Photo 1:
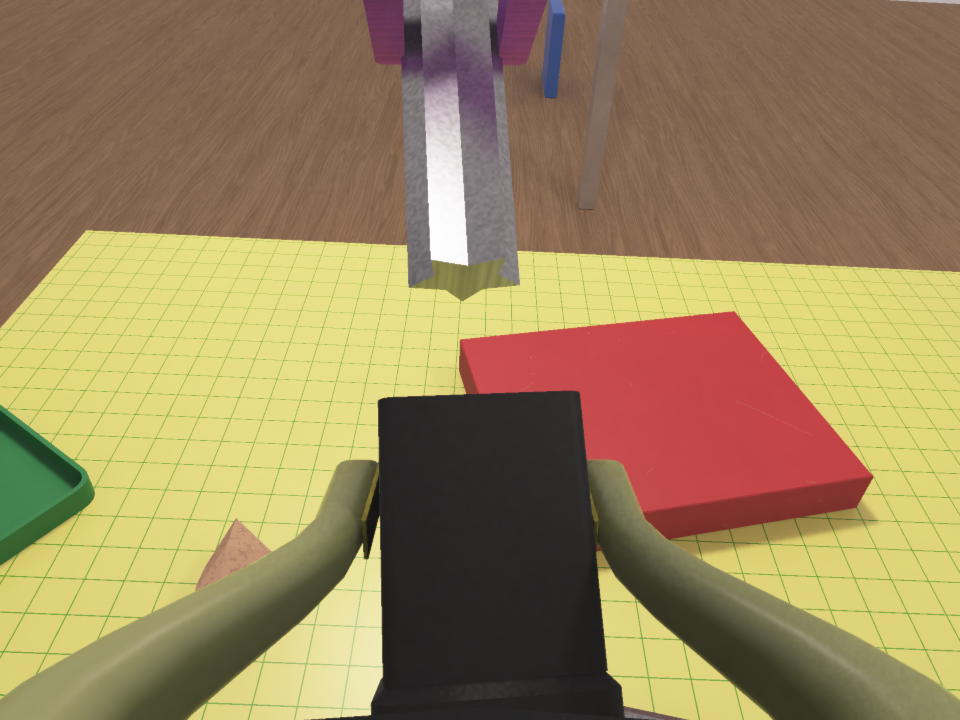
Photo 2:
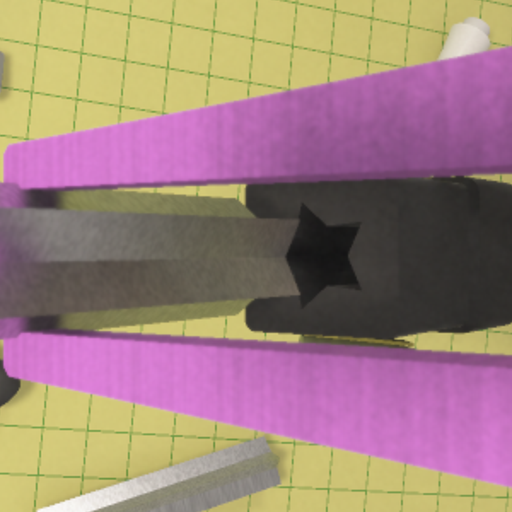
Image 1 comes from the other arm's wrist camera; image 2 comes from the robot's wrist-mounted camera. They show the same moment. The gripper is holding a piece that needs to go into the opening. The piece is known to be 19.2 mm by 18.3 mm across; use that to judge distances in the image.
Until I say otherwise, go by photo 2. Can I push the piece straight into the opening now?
Yes. It's lined up and straight, so push it straight in.
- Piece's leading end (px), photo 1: (465, 279)
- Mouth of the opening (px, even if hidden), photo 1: (473, 417)
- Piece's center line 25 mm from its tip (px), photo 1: (458, 148)
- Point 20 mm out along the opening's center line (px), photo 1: (466, 299)
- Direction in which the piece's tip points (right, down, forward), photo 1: [0.06, 0.96, -0.29]
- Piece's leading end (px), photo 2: (254, 256)
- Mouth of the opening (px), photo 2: (317, 255)
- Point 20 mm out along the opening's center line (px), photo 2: (264, 256)
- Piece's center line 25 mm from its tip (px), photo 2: (169, 258)
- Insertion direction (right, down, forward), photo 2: [0.62, 0.00, 0.78]
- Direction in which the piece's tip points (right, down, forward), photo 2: [0.62, 0.00, 0.78]
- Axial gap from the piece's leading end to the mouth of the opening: 24 mm
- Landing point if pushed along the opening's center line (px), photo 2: (317, 255)
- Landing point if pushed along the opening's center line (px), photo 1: (473, 417)
